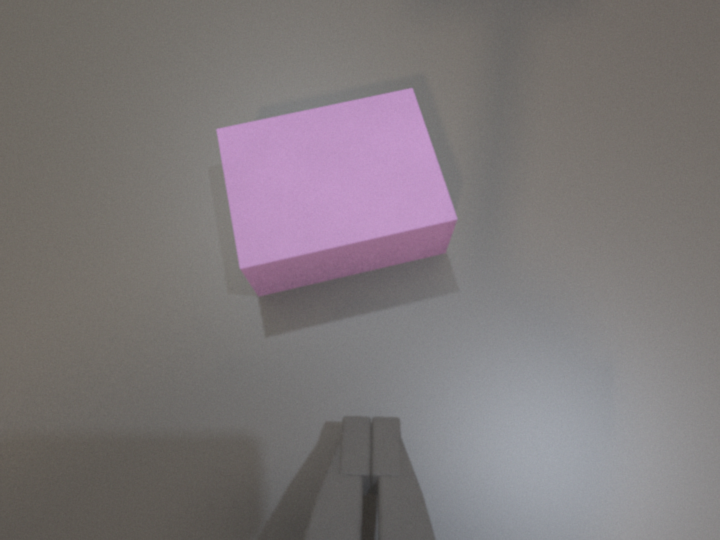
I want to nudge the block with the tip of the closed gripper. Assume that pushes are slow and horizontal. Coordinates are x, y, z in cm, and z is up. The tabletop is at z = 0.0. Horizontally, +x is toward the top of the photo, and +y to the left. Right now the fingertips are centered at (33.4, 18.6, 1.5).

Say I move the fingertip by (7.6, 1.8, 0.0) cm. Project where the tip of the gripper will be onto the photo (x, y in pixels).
(312, 172)

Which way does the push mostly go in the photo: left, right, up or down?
up

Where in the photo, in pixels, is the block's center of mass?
(334, 193)

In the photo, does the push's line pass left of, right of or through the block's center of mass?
Left of it

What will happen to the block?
It slides, and turns clockwise by about 25° (seen from above).

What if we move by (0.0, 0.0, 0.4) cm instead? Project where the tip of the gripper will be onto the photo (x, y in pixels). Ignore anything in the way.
(371, 425)

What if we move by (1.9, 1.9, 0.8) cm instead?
(298, 347)
